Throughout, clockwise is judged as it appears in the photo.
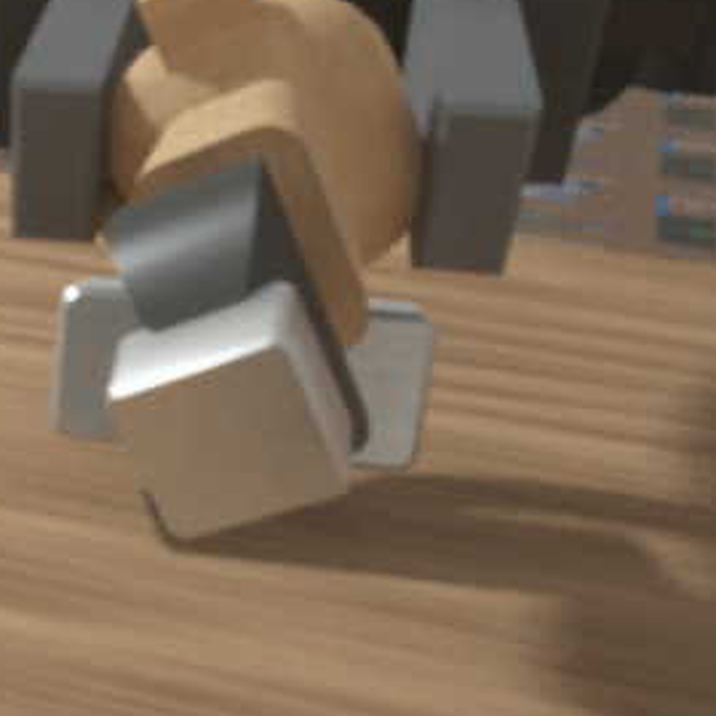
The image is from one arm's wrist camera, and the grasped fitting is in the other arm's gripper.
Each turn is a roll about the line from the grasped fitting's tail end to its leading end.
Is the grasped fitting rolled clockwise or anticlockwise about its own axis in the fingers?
anticlockwise
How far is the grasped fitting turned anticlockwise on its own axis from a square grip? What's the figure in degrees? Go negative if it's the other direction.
27
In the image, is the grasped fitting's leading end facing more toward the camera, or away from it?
toward
